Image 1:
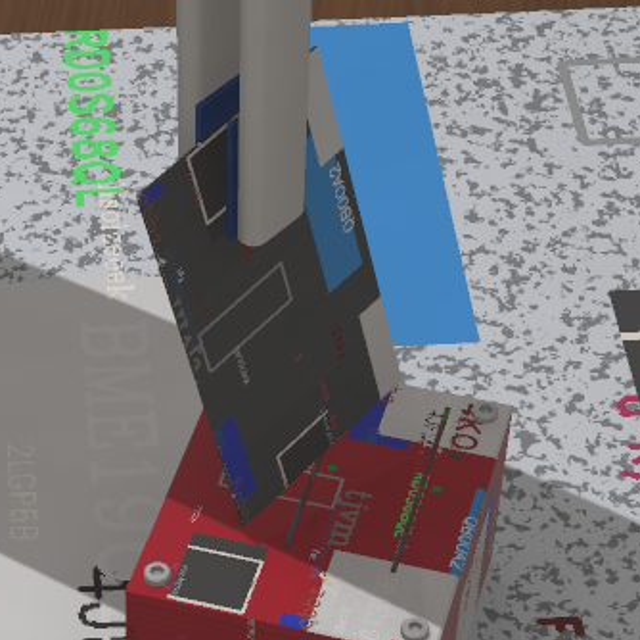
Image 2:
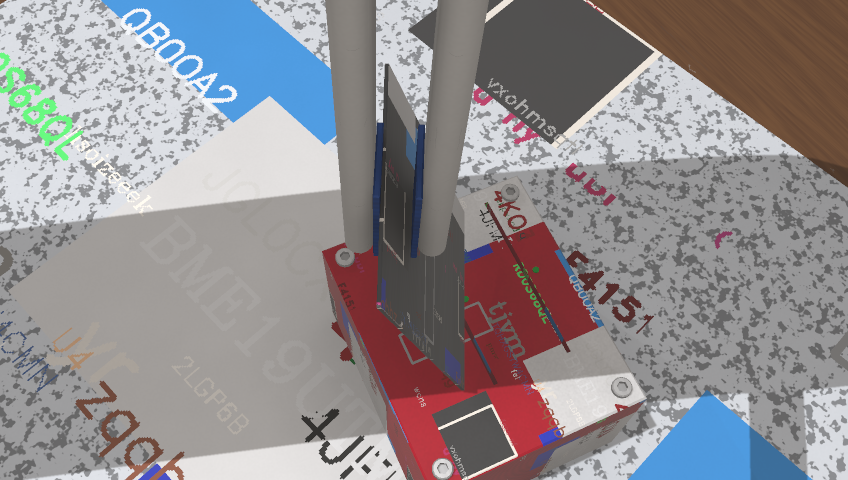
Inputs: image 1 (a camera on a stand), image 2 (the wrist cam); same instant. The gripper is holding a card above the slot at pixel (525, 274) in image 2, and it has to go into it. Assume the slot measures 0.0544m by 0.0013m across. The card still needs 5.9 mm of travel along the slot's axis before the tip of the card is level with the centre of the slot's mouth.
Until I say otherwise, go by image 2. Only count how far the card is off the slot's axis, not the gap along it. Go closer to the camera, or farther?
Farther.
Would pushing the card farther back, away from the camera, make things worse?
No
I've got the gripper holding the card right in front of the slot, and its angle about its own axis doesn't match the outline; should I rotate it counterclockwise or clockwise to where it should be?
Rotate it 26° counterclockwise.
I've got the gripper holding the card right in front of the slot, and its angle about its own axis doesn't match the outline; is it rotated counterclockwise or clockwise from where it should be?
It's rotated 26° clockwise from where it should be.
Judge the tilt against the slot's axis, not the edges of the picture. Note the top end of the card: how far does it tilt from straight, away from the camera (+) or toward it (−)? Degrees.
-10°
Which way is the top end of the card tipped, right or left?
It's tipped left.
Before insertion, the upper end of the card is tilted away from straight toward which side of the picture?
Left
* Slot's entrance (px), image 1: (421, 487)
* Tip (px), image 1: (323, 452)
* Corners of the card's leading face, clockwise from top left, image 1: (246, 522), (395, 383), (398, 384), (249, 523)
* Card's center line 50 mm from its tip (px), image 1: (270, 267)
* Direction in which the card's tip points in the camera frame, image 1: [0.28, 0.69, 0.67]
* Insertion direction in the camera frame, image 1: [0.02, 0.65, 0.76]
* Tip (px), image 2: (463, 297)
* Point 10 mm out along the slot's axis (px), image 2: (529, 259)
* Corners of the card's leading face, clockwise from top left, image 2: (461, 216), (464, 215), (464, 385), (461, 385)
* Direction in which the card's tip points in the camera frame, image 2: [0.23, 0.34, 0.91]
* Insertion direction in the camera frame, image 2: [-0.02, 0.46, 0.89]
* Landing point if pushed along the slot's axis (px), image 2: (461, 305)
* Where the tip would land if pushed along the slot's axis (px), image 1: (322, 471)
